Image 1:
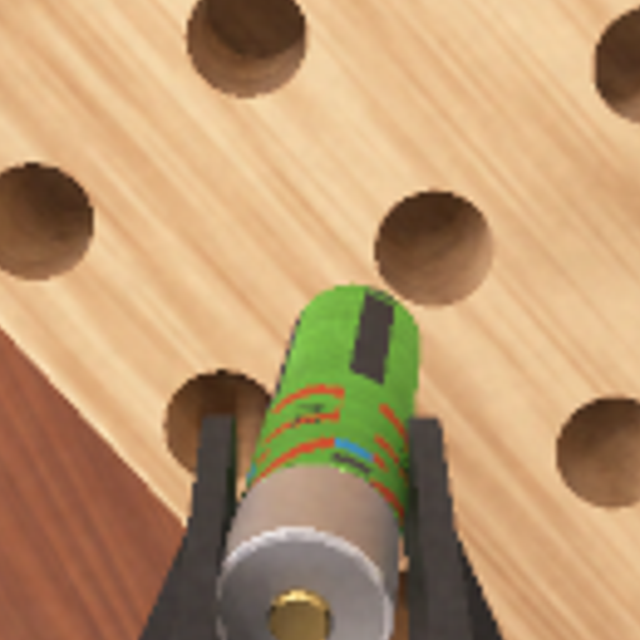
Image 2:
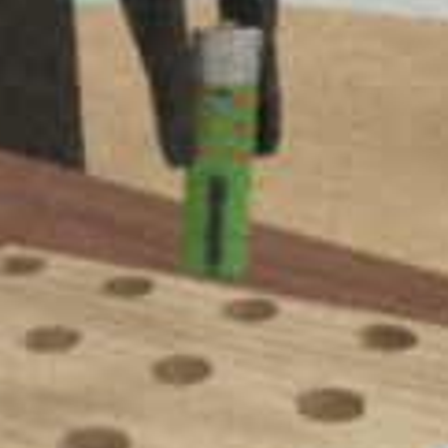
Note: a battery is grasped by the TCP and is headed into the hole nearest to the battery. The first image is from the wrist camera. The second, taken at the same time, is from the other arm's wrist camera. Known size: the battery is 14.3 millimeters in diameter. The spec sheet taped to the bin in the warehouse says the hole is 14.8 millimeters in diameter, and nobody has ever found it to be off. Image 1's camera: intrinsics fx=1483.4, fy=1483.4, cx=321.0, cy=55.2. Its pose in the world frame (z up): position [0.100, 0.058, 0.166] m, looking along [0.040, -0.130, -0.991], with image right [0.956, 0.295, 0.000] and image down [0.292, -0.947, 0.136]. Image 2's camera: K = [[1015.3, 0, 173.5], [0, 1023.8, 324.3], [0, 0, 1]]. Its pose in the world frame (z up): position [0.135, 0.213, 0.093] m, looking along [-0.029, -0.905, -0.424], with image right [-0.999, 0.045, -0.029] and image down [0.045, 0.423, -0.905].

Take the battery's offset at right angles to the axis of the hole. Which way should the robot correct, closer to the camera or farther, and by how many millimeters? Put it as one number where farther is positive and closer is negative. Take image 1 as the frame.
-3.5 mm
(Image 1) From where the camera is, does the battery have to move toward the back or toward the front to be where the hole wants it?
front
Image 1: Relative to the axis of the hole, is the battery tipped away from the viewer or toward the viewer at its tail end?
Away
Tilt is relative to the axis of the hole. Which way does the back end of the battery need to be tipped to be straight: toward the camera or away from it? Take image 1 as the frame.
The back end needs to be tipped toward the camera.
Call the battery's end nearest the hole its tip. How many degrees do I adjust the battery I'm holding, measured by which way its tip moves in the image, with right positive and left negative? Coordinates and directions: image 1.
-7°
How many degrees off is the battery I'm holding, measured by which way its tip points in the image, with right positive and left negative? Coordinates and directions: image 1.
7°
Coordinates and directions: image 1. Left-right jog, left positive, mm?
-10.7 mm
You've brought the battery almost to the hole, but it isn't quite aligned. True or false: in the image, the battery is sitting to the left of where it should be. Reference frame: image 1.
True
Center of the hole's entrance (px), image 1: (434, 249)
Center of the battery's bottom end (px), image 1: (356, 343)
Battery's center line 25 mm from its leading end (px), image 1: (333, 455)
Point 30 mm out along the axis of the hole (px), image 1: (456, 327)
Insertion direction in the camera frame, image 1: [0.00, -0.14, 0.99]
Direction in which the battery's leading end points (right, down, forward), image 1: [0.11, -0.23, 0.97]
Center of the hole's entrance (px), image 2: (180, 369)
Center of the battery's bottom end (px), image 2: (212, 270)
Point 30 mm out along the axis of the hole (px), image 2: (176, 239)
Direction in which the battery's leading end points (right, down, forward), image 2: [-0.04, 0.95, 0.31]
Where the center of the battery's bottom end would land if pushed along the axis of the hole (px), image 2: (213, 351)
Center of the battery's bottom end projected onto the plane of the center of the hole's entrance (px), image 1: (352, 291)
